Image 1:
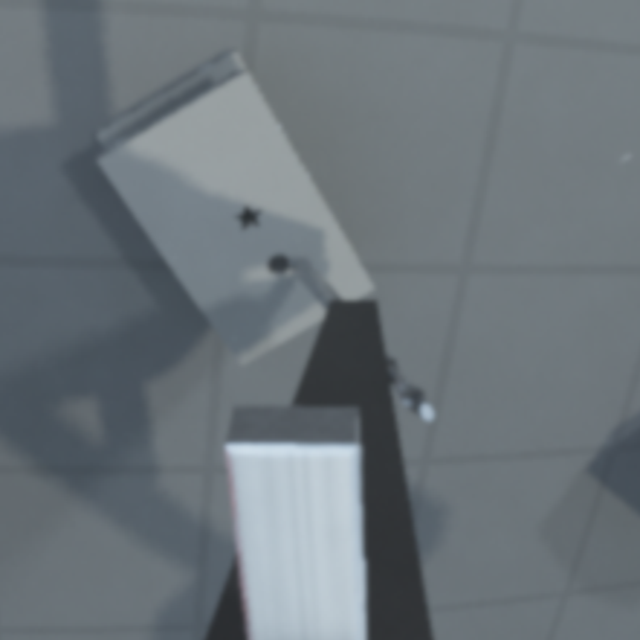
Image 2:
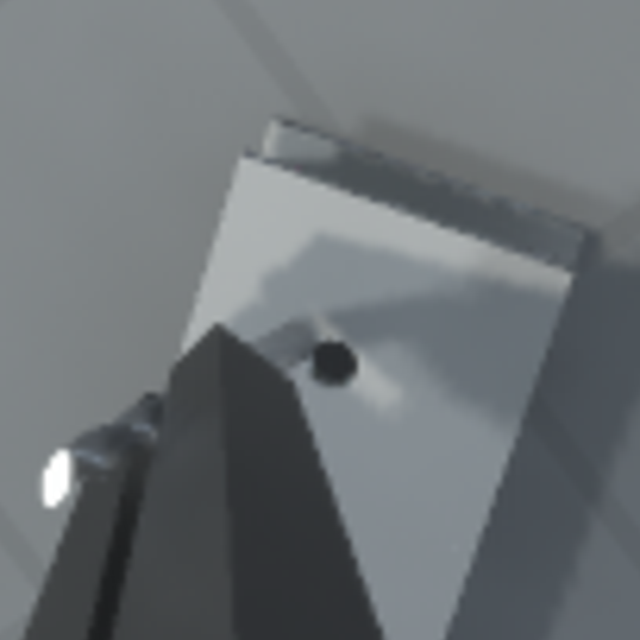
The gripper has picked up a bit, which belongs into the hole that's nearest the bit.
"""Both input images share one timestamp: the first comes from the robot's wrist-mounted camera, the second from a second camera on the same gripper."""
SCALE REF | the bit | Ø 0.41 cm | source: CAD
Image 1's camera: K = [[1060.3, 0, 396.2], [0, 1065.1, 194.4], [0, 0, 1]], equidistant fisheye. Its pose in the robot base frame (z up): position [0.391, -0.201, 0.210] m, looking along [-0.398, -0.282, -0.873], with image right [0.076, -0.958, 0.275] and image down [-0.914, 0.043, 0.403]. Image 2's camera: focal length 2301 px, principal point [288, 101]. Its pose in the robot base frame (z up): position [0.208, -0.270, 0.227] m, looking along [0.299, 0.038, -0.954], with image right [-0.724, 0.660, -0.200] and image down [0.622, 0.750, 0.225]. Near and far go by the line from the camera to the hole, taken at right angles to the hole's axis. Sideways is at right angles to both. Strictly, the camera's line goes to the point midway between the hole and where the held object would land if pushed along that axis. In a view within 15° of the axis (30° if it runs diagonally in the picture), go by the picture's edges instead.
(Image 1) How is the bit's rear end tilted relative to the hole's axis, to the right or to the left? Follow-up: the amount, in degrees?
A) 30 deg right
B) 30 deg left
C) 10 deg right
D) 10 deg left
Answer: C

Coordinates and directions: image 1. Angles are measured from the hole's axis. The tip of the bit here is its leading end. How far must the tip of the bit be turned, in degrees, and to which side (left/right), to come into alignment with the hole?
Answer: 10 degrees, right

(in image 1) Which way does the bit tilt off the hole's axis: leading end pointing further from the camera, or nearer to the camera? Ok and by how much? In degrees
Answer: 4 deg nearer

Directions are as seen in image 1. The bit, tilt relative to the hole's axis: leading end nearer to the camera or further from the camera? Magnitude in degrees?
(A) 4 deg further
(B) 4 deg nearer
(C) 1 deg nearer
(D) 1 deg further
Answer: B

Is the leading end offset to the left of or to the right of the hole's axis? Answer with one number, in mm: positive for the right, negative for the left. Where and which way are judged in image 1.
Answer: +4.1

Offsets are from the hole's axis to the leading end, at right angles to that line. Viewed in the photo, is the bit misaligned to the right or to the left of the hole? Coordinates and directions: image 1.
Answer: Right
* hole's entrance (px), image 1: [279, 265]
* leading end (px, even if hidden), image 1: [300, 264]
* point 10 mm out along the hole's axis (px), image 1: [288, 287]
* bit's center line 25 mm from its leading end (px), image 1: [349, 322]
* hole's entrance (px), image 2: [332, 364]
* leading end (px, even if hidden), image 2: [296, 341]
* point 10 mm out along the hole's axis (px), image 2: [312, 400]
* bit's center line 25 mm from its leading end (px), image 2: [206, 393]
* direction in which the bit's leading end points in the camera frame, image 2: [0.32, -0.08, 0.94]
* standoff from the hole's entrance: 1.5 mm
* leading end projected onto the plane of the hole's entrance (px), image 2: [299, 336]
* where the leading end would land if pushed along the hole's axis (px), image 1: [298, 261]

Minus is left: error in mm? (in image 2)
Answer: -4.1 mm

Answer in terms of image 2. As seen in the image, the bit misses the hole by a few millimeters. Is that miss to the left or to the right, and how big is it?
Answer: To the left, 4.1 mm
